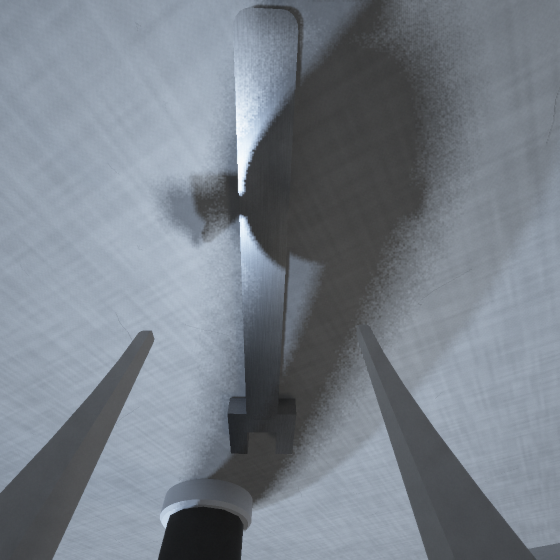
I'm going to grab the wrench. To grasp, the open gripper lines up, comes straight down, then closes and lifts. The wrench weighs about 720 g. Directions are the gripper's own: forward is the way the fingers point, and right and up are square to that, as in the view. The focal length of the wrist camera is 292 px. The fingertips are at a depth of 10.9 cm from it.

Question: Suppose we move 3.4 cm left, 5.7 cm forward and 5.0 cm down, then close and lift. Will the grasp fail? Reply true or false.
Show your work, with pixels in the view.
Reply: Open fingertips: [151, 335] and [271, 332]
Their height above the table: 0.3 cm
Way in: a finger hits the wrench at [276, 340].
Answer: true

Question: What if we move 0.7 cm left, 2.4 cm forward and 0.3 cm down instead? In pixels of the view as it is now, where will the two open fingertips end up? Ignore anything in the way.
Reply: [158, 304] and [326, 299]

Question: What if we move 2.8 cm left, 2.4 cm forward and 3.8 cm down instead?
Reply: [133, 360] and [281, 356]

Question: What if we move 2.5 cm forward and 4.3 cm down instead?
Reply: [190, 364] and [335, 360]
